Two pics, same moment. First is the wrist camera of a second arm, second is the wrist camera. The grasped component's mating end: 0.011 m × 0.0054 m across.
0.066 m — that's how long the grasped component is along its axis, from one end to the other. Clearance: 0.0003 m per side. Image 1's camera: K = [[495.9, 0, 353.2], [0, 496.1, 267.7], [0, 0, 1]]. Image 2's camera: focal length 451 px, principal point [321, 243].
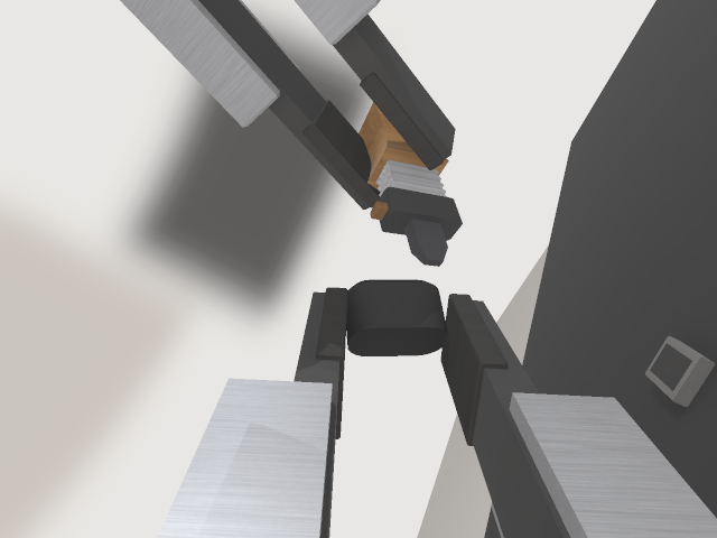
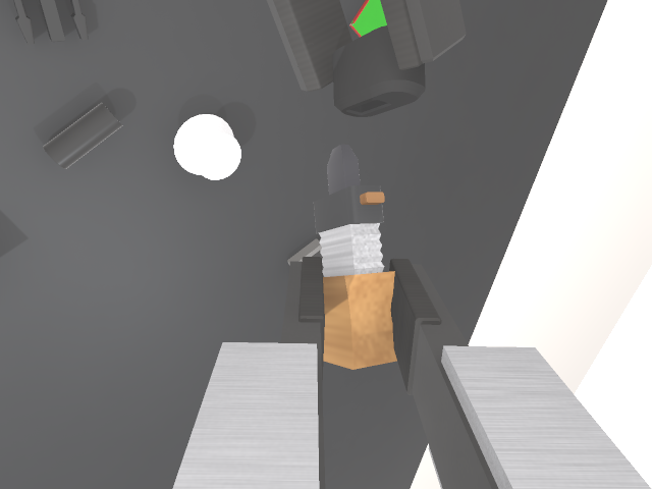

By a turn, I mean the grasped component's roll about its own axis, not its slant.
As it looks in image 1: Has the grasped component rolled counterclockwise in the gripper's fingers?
Yes
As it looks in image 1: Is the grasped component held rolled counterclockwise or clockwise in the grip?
Counterclockwise
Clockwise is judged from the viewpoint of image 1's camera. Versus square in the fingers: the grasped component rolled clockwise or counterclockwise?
Counterclockwise
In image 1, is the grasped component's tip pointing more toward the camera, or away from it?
Toward
